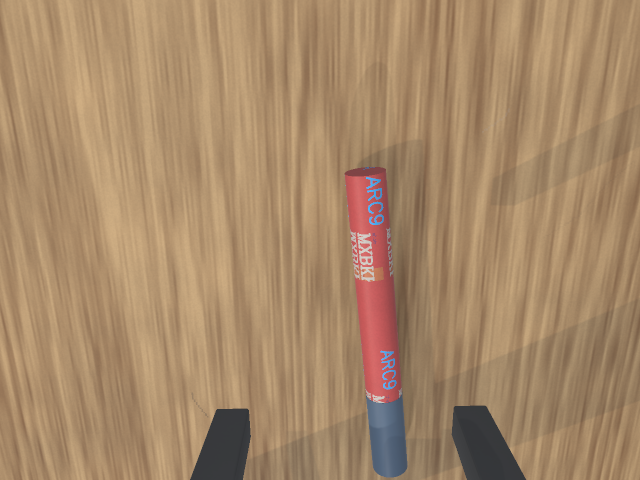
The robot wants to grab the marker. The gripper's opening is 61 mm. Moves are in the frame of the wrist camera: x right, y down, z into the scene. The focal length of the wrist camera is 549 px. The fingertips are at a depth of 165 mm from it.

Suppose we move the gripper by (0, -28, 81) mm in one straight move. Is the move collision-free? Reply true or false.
false

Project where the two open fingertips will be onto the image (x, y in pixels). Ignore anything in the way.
(273, 301) and (409, 299)

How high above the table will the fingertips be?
-7 mm

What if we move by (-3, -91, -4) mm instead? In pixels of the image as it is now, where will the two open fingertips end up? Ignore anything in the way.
(238, 119) and (446, 115)
